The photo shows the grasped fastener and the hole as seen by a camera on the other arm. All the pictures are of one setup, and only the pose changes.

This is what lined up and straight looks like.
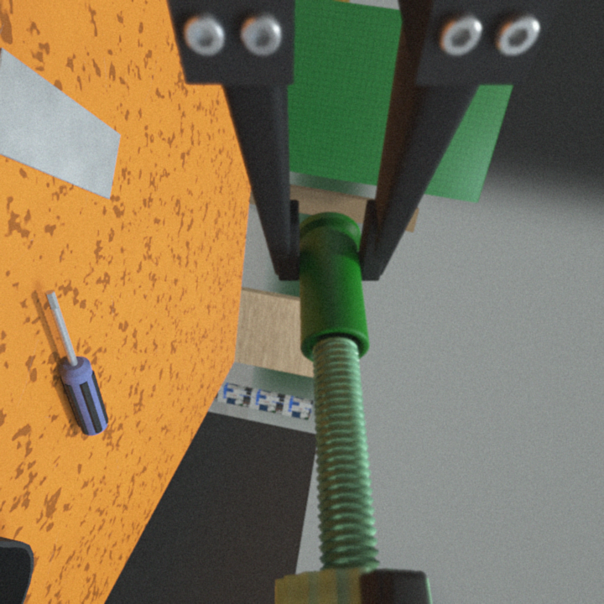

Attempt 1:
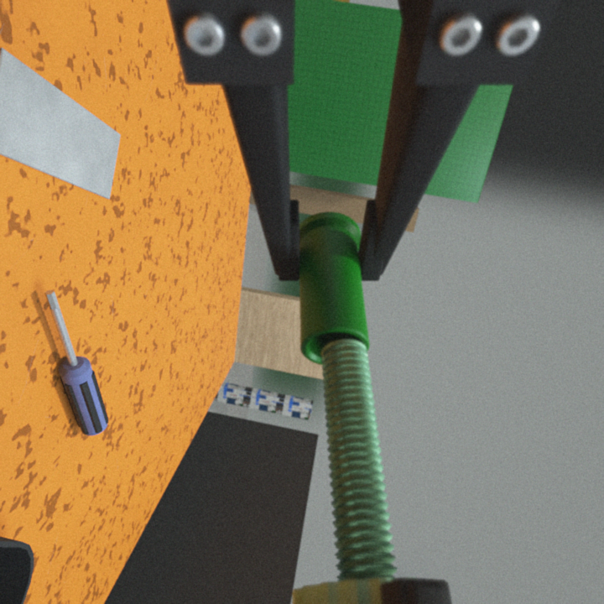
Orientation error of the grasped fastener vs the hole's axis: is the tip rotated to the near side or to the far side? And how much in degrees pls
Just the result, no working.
1° to the near side

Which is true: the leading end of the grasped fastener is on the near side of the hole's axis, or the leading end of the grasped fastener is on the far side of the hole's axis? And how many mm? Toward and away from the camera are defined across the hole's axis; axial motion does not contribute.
0.8 mm to the near side

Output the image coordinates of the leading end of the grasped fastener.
(343, 350)

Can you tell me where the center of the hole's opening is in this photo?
(334, 348)

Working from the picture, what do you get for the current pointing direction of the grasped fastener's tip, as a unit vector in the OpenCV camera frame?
[-0.03, -0.79, 0.61]

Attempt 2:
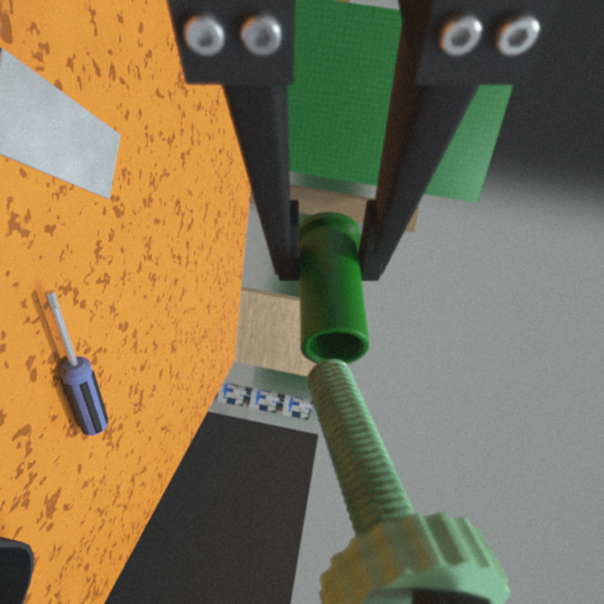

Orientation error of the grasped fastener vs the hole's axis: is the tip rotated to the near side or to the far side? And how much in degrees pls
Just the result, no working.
21° to the far side

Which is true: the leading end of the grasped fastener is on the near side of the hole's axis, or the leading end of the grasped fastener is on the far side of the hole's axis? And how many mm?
5.5 mm to the far side

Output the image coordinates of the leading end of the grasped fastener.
(328, 376)

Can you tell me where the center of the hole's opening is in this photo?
(334, 348)

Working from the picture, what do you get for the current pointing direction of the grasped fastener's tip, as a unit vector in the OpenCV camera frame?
[-0.19, -0.48, 0.86]

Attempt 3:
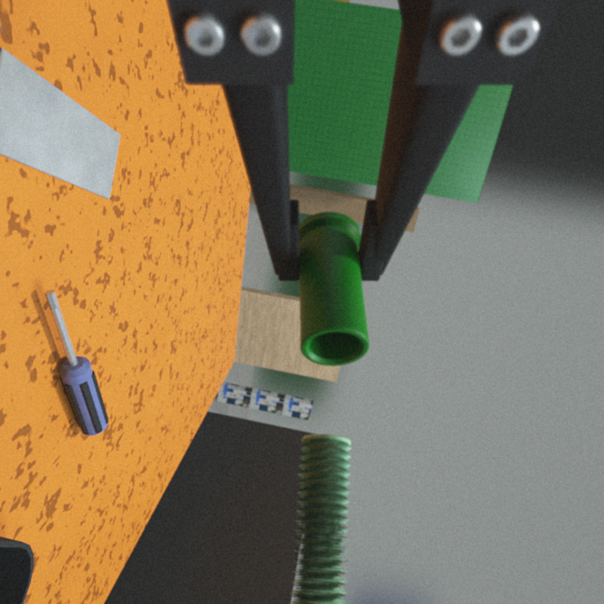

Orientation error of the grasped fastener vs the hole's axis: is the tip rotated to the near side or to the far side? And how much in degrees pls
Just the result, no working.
10° to the near side

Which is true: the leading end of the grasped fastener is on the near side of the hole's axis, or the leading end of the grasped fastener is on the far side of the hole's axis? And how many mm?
3.3 mm to the far side

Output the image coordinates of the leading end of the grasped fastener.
(326, 439)

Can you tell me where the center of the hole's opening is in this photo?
(334, 348)

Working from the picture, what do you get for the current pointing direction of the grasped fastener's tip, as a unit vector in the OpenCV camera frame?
[0.07, -0.87, 0.48]

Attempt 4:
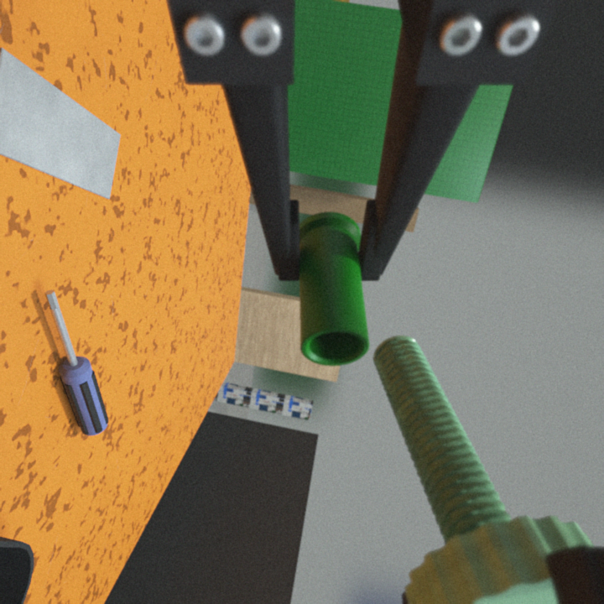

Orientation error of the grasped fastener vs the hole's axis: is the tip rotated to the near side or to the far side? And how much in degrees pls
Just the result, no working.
16° to the far side

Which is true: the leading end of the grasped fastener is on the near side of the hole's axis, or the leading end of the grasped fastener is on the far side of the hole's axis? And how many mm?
1.8 mm to the near side

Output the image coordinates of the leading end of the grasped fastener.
(395, 353)

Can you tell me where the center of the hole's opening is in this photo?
(334, 348)

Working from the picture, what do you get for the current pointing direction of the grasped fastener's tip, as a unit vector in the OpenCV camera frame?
[-0.13, -0.55, 0.83]
